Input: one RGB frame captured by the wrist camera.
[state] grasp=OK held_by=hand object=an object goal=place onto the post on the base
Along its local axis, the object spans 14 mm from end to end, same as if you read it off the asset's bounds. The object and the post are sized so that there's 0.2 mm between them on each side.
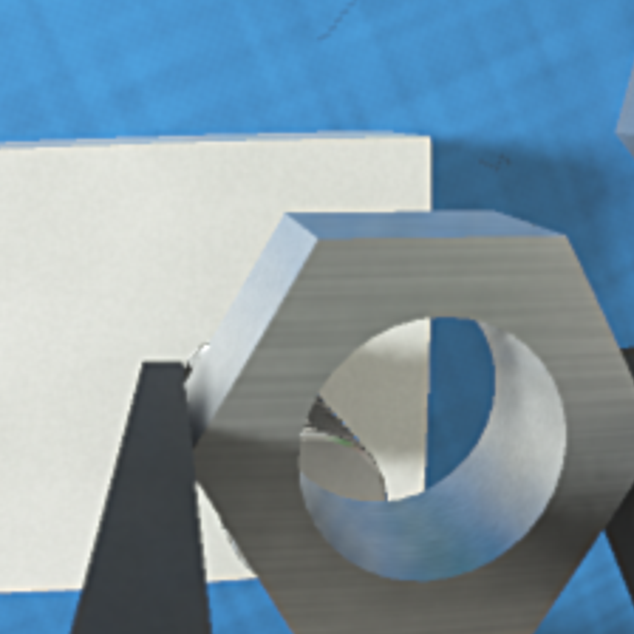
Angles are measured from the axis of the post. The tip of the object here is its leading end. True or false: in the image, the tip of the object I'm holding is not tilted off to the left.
True
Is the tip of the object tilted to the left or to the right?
The tip is tilted to the right.
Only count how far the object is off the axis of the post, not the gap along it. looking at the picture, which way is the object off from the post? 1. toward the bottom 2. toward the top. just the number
2
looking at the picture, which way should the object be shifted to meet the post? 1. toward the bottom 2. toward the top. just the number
1
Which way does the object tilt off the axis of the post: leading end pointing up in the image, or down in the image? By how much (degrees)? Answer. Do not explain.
0°
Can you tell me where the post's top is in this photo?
(309, 514)
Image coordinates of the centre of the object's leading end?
(385, 392)
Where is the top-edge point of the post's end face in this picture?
(312, 440)
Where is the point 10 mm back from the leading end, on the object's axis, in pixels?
(421, 435)
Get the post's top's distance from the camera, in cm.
10.1 cm
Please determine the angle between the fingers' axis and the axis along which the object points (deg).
18°
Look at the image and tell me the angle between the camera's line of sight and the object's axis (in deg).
21°
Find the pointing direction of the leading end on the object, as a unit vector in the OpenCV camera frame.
[0.00, -0.14, 0.99]
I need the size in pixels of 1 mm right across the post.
10.6
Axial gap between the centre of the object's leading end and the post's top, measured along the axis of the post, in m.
0.020 m
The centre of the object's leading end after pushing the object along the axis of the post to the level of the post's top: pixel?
(320, 332)
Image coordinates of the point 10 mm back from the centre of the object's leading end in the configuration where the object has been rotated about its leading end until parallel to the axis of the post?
(431, 434)
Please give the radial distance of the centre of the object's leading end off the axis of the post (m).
0.017 m
